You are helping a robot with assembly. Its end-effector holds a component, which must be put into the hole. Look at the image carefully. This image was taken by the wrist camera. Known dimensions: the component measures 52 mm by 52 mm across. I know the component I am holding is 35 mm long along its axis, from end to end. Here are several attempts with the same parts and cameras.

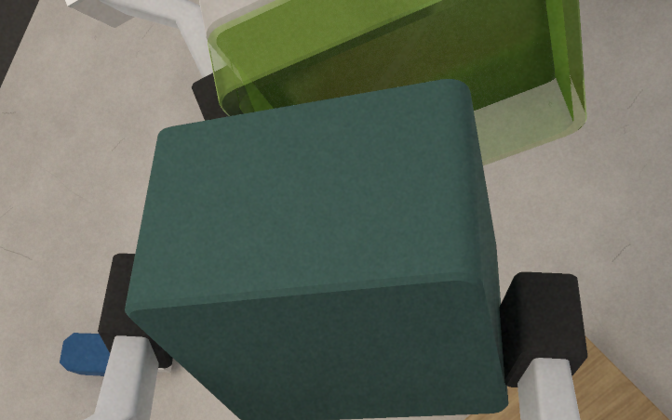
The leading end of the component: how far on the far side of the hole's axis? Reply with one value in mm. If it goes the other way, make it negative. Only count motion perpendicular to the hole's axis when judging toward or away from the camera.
2
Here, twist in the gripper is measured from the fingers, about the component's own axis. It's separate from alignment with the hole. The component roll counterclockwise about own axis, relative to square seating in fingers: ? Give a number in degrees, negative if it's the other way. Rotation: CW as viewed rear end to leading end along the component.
17
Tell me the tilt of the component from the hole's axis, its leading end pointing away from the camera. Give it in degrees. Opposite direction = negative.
11
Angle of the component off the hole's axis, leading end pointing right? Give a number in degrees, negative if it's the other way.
13
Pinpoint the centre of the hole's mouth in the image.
(422, 115)
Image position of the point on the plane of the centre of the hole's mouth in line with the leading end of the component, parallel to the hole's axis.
(329, 149)

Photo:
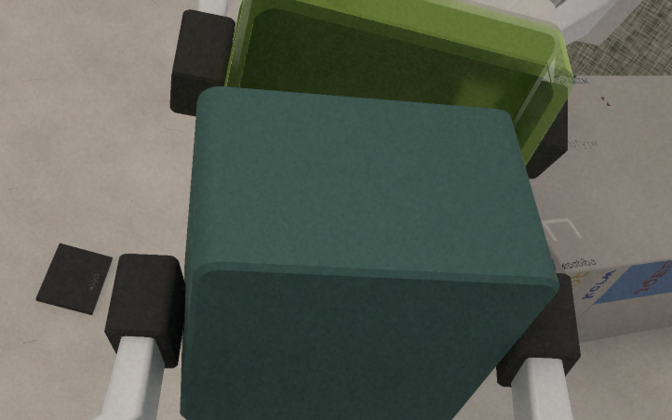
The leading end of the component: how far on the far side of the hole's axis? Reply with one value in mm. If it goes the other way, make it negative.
2
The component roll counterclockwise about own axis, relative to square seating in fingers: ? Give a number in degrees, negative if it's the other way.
-10
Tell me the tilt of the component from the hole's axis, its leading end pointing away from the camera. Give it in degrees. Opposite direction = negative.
-8
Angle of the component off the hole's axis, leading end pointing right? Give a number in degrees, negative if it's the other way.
-8
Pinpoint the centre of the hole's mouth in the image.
(364, 161)
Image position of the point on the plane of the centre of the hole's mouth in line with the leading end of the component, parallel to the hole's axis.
(333, 168)
